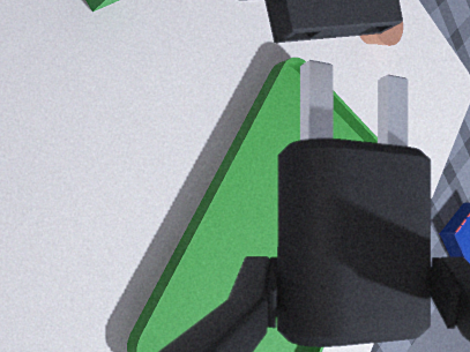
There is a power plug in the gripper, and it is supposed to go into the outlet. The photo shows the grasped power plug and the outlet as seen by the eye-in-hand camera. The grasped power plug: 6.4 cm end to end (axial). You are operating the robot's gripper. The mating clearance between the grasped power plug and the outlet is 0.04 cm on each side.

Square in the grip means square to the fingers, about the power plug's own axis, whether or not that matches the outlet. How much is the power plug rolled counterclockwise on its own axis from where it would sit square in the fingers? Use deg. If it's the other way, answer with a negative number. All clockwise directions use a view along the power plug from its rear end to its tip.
-28.2

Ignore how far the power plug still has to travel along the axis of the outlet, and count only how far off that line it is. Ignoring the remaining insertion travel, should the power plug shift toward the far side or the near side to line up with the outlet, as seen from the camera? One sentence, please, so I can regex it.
It should shift toward the far side.

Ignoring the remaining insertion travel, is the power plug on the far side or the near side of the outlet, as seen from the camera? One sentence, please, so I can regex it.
It is on the near side.

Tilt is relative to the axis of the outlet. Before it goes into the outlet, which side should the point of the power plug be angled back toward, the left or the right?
It should be angled back toward the left.

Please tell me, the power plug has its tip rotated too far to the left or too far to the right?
Too far to the right.

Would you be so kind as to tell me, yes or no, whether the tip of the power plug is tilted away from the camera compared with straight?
Yes

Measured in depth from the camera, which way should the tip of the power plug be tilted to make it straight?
Toward the camera

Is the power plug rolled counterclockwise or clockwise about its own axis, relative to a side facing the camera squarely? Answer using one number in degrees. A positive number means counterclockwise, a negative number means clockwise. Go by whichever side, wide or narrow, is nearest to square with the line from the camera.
-35.3
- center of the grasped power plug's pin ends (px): x=356, y=70
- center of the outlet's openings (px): x=340, y=32
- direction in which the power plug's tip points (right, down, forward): [0.00, -1.00, -0.01]
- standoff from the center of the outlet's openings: 9.9 mm
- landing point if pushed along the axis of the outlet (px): x=347, y=28
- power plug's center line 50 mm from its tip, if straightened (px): x=396, y=272
